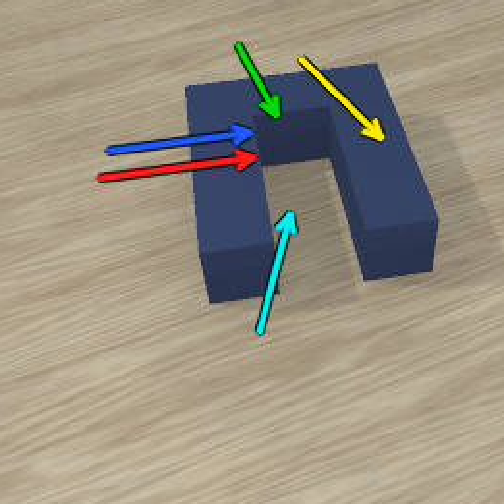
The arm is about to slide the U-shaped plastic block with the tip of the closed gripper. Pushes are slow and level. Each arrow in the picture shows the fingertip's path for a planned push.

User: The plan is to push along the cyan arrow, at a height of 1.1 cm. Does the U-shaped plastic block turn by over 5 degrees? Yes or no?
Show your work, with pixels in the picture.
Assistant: The push goes from [259, 331] to [290, 214].
In the picture, it goes mostly up.
The center of mass is at [298, 164]. Projected to the push's height, it's at [299, 171].
The push's line passes through the center of mass.
Pushing up, through the center of mass, slides it with almost no turn.
Answer: No
